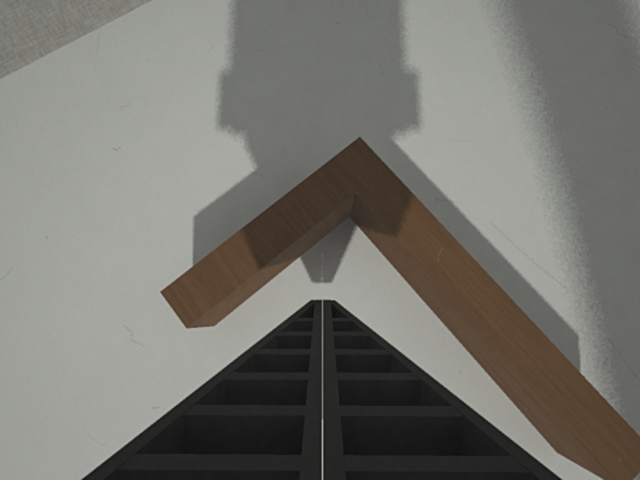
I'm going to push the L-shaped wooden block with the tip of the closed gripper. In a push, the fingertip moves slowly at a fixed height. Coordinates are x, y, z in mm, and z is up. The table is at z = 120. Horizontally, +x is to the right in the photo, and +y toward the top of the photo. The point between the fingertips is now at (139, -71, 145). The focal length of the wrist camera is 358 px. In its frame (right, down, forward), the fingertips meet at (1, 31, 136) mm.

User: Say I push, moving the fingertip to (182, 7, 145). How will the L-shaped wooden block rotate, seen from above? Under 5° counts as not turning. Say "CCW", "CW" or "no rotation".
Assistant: CW

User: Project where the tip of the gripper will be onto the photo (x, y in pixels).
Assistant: (423, 132)
